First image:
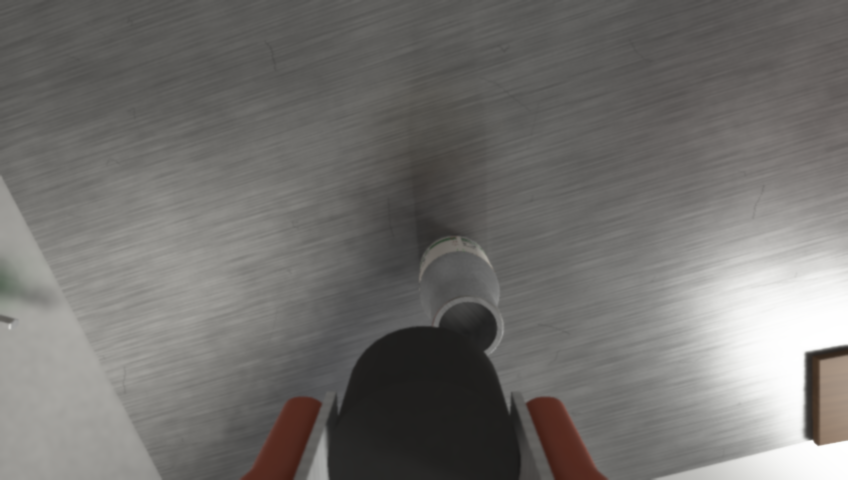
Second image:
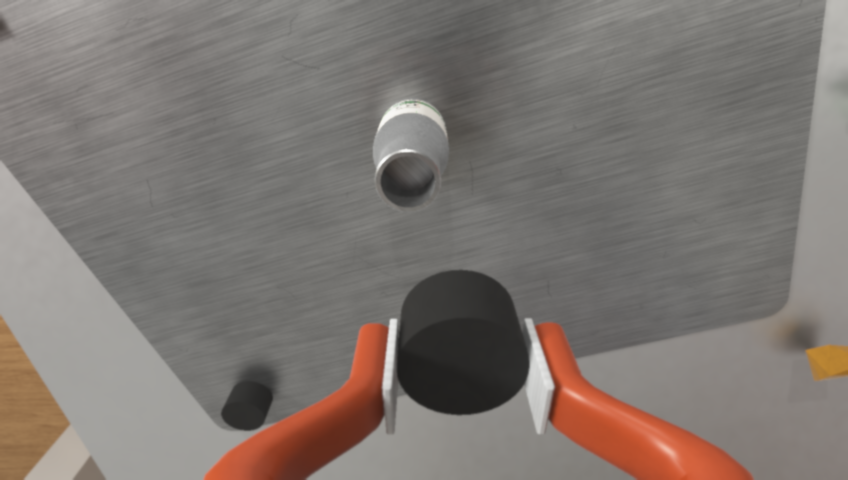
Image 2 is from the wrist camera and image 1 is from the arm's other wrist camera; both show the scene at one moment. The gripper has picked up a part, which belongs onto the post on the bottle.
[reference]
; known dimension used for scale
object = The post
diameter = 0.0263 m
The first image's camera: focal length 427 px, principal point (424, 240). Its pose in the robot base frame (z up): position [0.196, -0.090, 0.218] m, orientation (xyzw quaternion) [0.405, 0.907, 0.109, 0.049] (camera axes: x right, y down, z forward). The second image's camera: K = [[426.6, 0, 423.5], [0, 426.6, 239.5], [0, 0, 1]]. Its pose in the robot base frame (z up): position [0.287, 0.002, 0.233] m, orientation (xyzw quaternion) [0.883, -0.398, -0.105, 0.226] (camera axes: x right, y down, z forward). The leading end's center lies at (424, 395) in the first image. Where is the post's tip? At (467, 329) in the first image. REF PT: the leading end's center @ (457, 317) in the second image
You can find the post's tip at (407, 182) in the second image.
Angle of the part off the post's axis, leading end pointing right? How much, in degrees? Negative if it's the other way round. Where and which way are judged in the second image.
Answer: 0
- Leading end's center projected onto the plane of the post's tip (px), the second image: (447, 217)
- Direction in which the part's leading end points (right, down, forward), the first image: [0.00, -0.24, 0.97]
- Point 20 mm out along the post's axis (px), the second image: (405, 203)
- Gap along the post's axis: 6.4 cm
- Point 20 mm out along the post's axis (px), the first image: (474, 357)
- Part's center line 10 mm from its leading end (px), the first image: (424, 427)
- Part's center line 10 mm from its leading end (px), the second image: (460, 341)
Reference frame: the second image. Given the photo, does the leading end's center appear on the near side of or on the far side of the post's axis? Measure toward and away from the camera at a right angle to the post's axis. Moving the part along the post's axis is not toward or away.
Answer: Far side
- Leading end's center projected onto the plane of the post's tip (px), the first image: (424, 289)
